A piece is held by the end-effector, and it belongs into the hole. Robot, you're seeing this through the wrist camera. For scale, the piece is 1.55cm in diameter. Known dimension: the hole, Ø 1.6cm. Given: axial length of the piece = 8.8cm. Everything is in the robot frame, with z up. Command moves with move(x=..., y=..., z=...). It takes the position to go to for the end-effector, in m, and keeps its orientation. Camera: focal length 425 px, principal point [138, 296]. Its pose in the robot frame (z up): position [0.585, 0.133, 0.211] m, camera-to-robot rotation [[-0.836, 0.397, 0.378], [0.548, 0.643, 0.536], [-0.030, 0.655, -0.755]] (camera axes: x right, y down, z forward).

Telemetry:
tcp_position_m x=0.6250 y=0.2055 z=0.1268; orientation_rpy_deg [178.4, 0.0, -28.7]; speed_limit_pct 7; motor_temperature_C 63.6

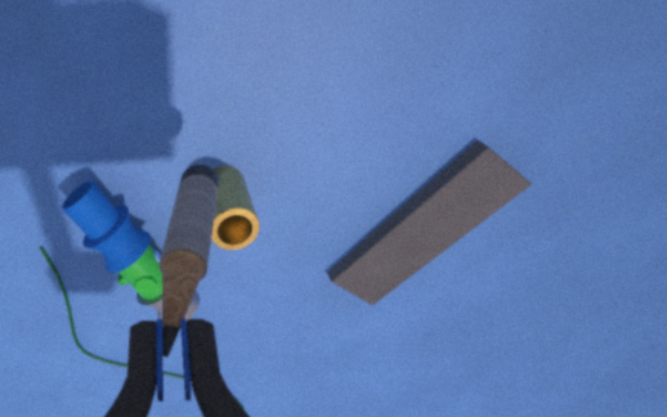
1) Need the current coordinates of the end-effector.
x=0.6250 y=0.2055 z=0.1268
